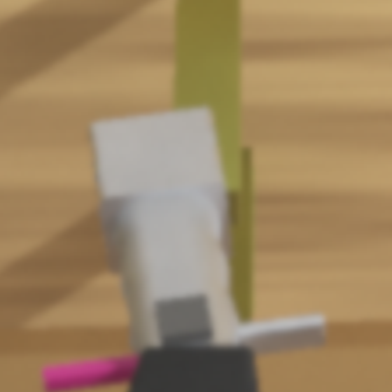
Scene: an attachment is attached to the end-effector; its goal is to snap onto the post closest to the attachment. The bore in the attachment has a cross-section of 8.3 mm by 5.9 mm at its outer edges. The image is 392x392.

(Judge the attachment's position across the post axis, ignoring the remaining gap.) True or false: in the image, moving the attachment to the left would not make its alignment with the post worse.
False
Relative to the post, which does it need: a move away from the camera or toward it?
away
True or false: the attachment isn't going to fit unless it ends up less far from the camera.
False
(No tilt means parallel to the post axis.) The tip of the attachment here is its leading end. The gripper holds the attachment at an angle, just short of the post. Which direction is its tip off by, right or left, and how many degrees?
Left, 7 degrees
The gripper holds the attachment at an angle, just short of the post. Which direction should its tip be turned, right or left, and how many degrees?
Right, 7 degrees
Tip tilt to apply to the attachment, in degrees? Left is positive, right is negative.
-7°
